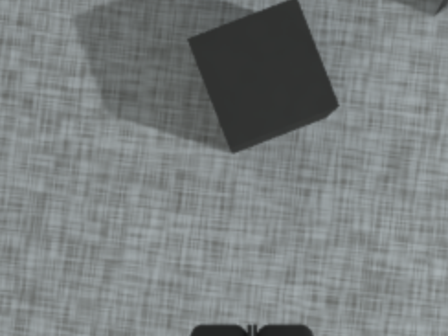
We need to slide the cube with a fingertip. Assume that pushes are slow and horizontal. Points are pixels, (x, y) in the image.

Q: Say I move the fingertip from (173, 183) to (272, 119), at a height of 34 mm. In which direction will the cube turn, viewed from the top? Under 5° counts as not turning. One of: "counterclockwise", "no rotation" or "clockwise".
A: counterclockwise
